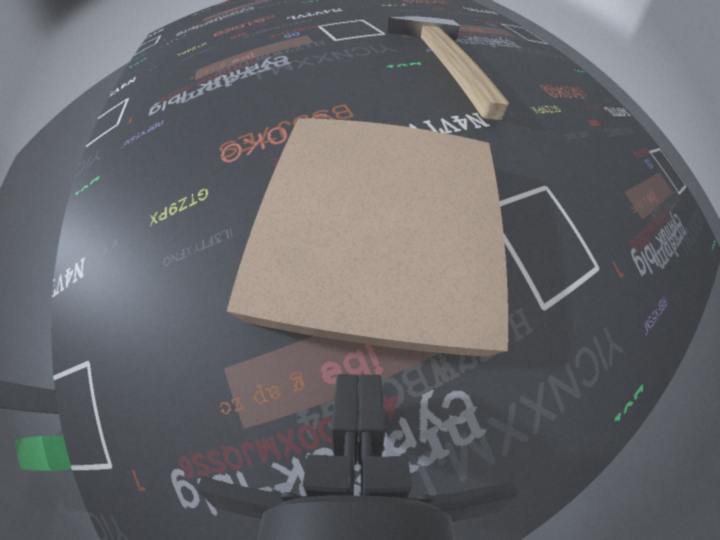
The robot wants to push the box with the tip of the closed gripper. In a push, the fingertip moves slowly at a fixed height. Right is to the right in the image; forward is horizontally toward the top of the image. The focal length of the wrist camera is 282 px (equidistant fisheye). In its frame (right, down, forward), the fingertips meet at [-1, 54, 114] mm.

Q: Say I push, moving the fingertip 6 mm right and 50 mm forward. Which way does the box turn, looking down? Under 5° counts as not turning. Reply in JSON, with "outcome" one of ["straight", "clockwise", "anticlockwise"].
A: {"outcome": "straight"}

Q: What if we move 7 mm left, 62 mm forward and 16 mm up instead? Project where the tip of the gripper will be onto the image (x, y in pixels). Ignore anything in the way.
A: [343, 248]

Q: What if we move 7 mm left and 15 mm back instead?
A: [342, 429]

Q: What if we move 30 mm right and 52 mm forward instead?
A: [420, 281]

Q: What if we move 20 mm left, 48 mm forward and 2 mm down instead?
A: [317, 293]
